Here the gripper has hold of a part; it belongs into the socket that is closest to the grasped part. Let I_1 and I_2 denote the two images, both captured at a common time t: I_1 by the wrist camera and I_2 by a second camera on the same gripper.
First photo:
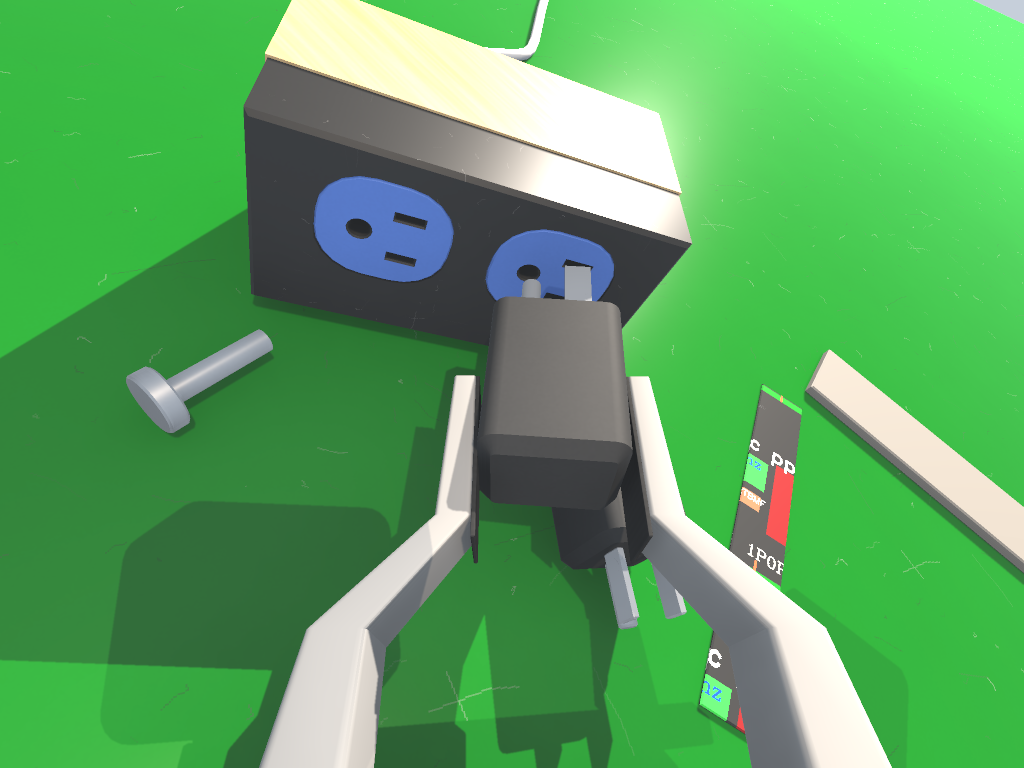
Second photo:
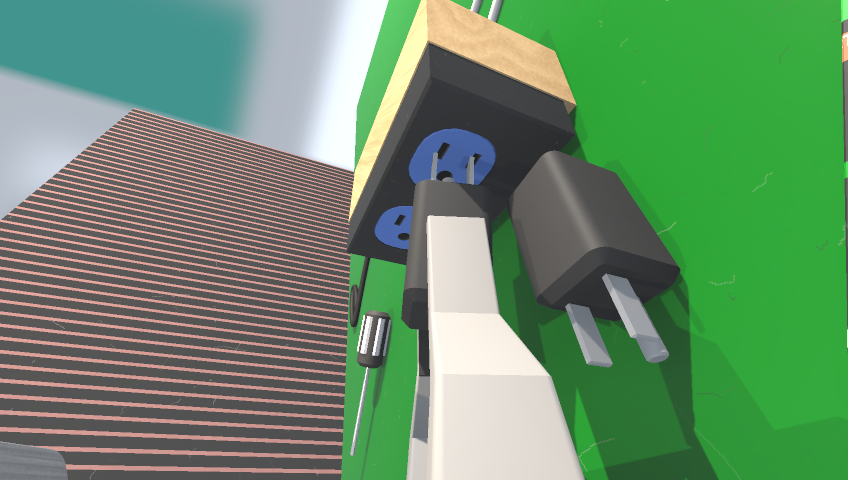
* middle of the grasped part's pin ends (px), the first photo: (554, 286)
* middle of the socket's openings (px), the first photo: (549, 278)
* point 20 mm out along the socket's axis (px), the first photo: (553, 338)
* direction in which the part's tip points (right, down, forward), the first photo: [0.07, -0.77, 0.63]
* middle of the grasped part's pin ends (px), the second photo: (450, 170)
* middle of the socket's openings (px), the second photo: (451, 166)
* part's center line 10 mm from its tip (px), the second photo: (449, 191)
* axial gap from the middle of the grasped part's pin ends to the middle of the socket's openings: 3.3 mm
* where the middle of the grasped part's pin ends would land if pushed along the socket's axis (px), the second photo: (450, 163)
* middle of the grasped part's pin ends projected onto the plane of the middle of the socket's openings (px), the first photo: (554, 276)
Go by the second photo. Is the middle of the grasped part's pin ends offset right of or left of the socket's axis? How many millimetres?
0.4 mm left
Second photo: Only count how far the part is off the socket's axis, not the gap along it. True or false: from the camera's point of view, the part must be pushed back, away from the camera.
True
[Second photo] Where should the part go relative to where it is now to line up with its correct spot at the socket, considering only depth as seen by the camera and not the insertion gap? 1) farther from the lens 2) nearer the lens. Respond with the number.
1
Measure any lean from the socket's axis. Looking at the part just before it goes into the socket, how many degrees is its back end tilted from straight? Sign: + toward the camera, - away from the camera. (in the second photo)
-3°
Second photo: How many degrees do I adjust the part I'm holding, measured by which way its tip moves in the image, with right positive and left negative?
-5°
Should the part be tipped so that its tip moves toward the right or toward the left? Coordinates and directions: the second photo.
Its tip should move toward the left.
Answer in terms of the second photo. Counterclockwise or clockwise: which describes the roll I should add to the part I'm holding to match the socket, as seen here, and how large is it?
Clockwise, 19°.
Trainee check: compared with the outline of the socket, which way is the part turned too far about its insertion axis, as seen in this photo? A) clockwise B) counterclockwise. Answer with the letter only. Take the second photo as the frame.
B
